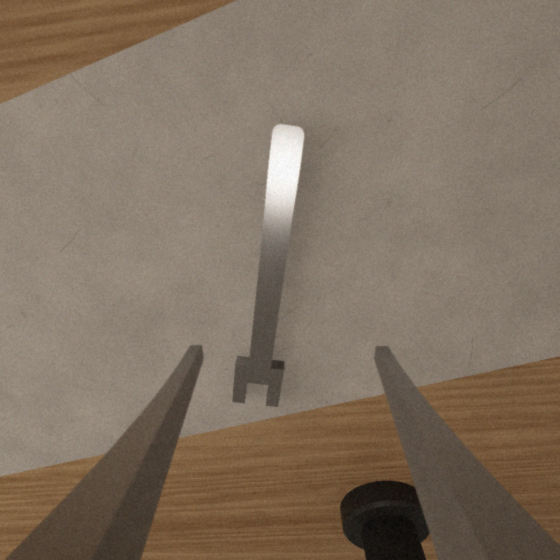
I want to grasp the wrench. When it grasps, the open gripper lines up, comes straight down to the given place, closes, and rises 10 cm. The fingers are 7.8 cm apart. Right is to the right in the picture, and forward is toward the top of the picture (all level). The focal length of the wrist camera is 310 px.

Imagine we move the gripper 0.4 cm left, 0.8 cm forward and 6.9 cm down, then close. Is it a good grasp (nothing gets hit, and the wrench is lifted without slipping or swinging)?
No.

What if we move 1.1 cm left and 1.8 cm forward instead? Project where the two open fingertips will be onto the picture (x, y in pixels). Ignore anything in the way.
(173, 316) and (355, 316)

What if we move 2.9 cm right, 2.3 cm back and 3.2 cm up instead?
(261, 451) and (463, 454)

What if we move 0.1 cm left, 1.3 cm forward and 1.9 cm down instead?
(207, 305) and (366, 305)

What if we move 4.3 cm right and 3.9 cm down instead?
(295, 308) and (434, 309)
